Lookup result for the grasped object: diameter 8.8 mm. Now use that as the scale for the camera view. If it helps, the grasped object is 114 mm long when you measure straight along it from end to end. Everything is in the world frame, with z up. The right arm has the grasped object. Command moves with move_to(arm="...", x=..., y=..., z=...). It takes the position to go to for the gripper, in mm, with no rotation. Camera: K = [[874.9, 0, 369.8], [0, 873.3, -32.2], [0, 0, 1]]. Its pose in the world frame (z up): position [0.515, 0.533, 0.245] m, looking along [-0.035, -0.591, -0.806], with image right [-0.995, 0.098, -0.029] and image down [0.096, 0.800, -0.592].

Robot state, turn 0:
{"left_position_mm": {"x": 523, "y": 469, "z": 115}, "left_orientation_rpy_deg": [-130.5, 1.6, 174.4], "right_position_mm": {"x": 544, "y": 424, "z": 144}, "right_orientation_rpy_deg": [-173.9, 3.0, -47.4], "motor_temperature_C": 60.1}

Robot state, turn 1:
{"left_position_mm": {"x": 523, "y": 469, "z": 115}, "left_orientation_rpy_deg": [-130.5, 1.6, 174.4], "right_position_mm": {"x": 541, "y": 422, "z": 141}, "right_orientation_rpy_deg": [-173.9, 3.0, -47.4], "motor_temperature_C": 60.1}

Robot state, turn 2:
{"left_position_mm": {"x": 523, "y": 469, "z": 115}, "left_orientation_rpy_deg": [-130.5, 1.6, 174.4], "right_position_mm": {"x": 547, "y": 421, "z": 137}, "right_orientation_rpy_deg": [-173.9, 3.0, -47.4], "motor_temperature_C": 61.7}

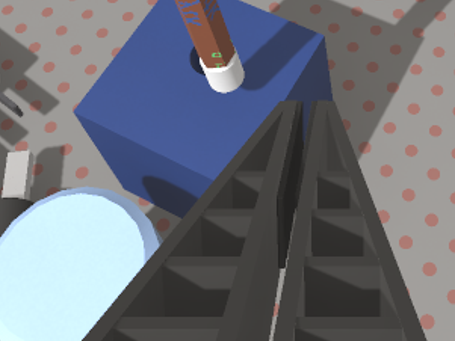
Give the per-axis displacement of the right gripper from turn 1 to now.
{"x": 6, "y": -1, "z": -4}

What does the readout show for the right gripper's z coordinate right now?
137
